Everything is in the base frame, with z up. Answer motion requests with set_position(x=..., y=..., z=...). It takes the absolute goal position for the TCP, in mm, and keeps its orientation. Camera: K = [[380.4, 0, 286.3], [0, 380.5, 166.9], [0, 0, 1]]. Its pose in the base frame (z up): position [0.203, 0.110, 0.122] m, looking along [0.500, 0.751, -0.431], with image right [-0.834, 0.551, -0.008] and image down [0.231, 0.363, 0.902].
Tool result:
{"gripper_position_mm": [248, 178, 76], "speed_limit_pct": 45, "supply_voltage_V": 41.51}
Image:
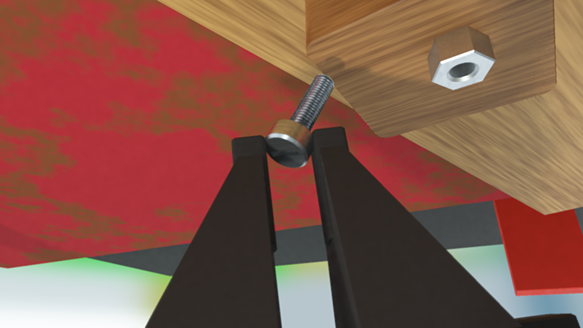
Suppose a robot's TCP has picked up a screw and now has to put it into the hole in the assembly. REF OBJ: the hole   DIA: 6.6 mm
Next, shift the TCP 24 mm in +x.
set_position(x=272, y=178, z=76)
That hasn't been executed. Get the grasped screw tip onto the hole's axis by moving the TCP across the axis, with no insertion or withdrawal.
set_position(x=216, y=197, z=76)
